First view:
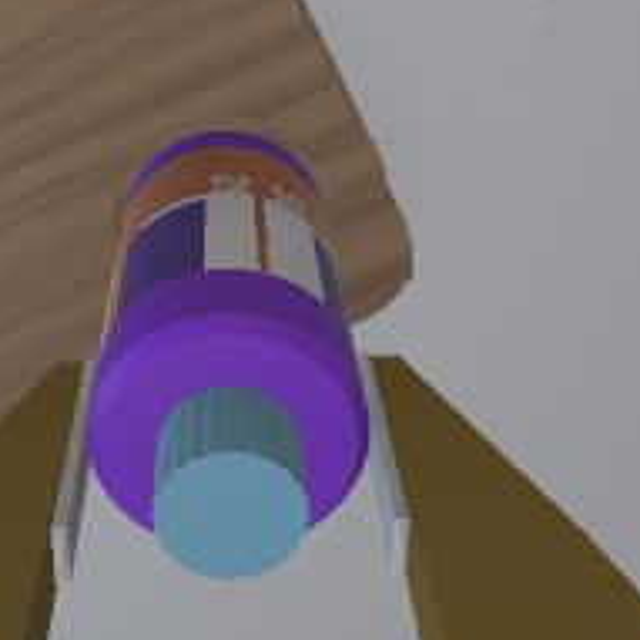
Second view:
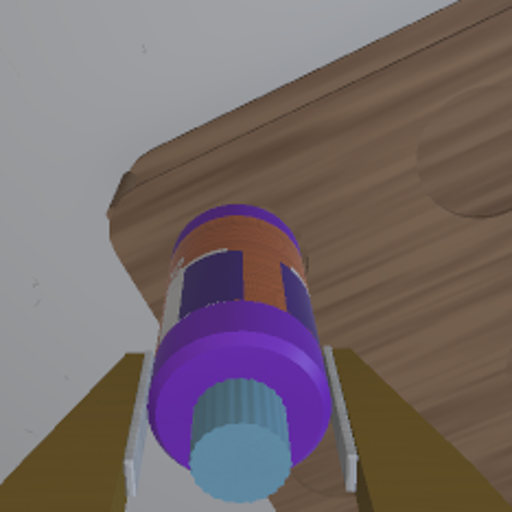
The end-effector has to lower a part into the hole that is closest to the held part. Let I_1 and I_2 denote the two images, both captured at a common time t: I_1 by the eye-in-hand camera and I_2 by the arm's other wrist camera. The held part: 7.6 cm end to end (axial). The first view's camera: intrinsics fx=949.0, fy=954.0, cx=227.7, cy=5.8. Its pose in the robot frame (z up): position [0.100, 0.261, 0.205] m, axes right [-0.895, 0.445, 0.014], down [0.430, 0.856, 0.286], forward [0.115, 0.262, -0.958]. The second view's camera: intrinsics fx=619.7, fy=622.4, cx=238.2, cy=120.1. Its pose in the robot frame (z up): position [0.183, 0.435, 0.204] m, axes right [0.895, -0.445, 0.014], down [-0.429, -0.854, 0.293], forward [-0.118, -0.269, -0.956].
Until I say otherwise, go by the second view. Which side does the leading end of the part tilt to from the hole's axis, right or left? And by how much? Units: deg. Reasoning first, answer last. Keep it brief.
Leading end at [236, 259]
50 mm back along its center line: [238, 370]
If it were straight, that would be at [238, 369]
The difference has a component of 0.1 px left
At about 4.3 px/mm, that's 0.1 / 4.3 = 0.0 mm
Its tail end leans asin(0.0 / 50) = 0° that way
So: 0°

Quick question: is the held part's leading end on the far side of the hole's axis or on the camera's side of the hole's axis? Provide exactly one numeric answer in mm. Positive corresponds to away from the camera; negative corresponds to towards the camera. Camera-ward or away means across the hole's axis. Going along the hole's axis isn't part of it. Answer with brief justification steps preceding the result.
The second view: leading end at [236, 259], hole at [241, 264]
The first view: leading end at [224, 217], hole at [216, 208]
Let g be the gap along the axis, d the offset away from the second view's camera, and s the offset to the right in the second view
s ≈ -1.5 mm
In the second view it looks -1.6 mm out along the axis: 0.5 g + 0.86 d + 0.01 s = -1.6
In the first view it looks 1.8 mm out along the axis: 0.48 g - 0.88 d + 0.02 s = 1.8
Solving: g = 0.2 mm, d = -2.0 mm
So: -2.0

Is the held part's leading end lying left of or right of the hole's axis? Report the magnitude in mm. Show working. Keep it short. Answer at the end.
Leading end at [236, 259], hole at [241, 264]
Gap along the axis ≈ 0.3 mm
Pushed straight in, it lands at [236, 259]
Its miss has a component of 4.8 px left
Scale that way ≈ 3.22 px/mm
Offset = 4.8 / 3.22 = 1.5 mm
So: 1.5 mm left
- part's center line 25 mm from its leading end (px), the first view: [225, 287]
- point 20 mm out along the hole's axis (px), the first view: [217, 262]
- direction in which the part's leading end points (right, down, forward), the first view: [-0.01, -0.28, 0.96]
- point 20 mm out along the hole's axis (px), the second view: [242, 301]
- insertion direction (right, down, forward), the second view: [-0.01, -0.29, 0.96]
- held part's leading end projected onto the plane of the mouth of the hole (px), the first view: [224, 216]
